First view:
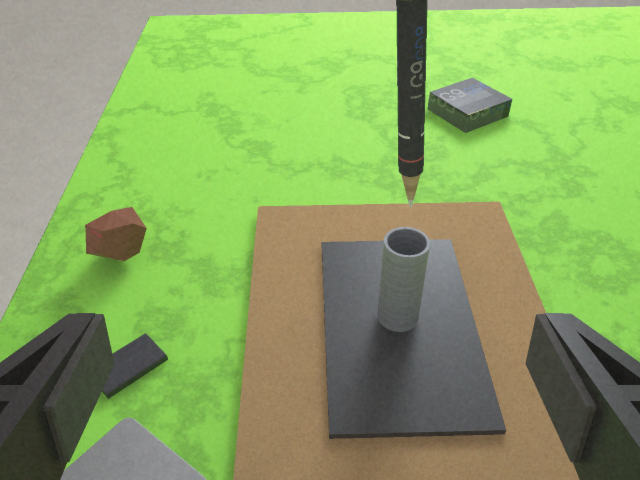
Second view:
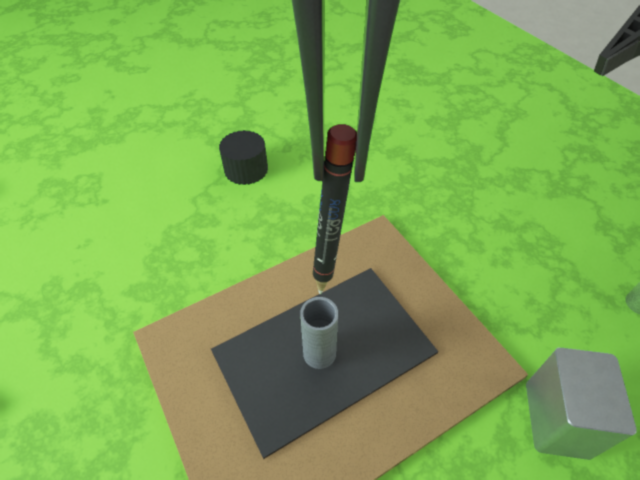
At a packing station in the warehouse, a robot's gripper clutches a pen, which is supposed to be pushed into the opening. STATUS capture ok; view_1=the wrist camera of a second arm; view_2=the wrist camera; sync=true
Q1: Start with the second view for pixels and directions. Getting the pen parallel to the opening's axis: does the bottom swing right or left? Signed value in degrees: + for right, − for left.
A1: +4

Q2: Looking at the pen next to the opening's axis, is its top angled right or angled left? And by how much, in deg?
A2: Right, 4 degrees

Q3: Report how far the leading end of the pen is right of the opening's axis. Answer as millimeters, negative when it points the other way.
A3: +0.6

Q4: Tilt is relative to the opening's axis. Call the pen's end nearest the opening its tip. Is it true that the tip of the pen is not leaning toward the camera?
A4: Yes

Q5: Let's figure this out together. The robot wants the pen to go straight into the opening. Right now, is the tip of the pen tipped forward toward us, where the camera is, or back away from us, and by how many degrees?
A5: Back away from us, 4 degrees.

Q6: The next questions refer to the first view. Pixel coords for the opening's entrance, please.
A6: (406, 241)

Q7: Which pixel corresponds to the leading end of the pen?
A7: (410, 206)

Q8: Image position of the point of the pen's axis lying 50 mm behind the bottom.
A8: (411, 98)

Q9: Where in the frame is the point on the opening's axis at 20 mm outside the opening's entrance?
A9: (411, 205)

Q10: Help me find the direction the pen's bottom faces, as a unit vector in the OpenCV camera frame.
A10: [0.10, 0.73, 0.68]

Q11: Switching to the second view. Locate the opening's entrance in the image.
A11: (319, 313)

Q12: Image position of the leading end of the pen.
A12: (320, 293)

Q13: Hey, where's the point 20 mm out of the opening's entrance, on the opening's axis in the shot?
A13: (319, 292)

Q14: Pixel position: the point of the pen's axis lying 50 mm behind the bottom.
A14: (328, 234)

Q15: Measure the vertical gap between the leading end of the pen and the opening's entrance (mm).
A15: 19.6 mm

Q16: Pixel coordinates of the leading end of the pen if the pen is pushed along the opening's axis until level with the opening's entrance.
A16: (320, 313)

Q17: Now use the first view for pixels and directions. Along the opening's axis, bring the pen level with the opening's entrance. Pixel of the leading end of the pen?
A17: (406, 242)
